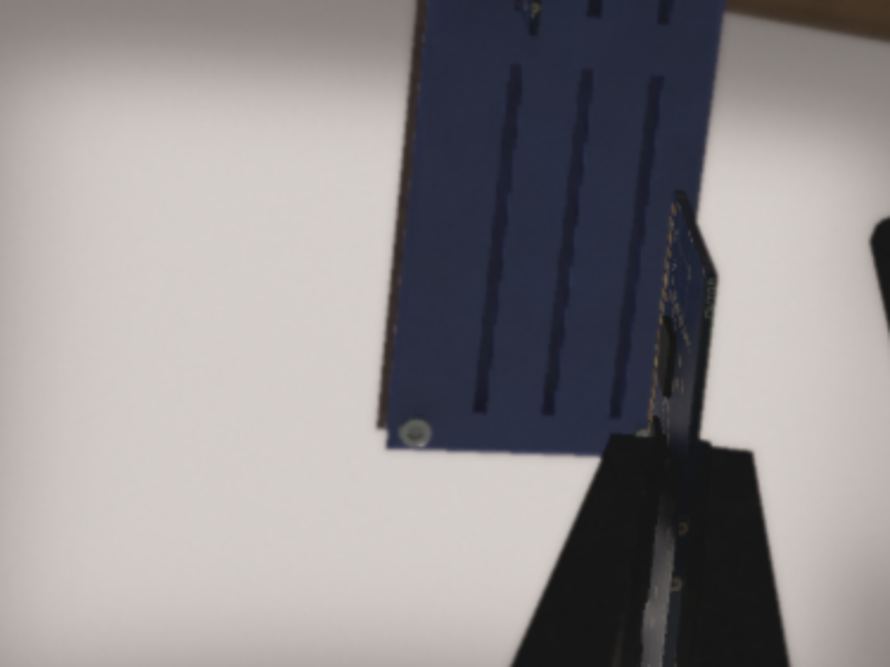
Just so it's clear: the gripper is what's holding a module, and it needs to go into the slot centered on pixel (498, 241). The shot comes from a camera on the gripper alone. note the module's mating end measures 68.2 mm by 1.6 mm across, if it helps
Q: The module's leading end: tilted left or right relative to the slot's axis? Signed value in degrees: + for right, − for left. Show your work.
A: Leading end at [653, 424]
30 mm back along its center line: [676, 531]
If it were straight, that would be at [689, 532]
The difference has a component of 12.5 px left
At about 8.32 px/mm, that's 12.5 / 8.32 = 1.5 mm
Its tail end leans asin(1.5 / 30) = 3° that way, so its leading end points right
Answer: 3
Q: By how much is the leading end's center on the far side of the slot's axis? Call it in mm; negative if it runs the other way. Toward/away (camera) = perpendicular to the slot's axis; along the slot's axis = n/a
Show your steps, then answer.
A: Leading end at [653, 424], slot at [498, 241]
Gap along the axis ≈ 79.6 mm
Pushed straight in, it lands at [594, 245]
Its miss has a component of 27.4 px away from the camera
Scale that way ≈ 4.99 px/mm
Offset = 27.4 / 4.99 = 5.5 mm
Answer: 5.5
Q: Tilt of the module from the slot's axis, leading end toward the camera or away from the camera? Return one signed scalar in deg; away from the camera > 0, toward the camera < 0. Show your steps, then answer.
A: Leading end at [653, 424]
30 mm back along its center line: [676, 531]
If it were straight, that would be at [689, 532]
The difference has a component of 3.6 px toward the camera
At about 7.56 px/mm, that's 3.6 / 7.56 = 0.5 mm
Its tail end leans asin(0.5 / 30) = 1° that way, so its leading end points away from the camera
Answer: 1
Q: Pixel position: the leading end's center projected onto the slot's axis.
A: [522, 421]
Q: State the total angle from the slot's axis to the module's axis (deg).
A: 3°
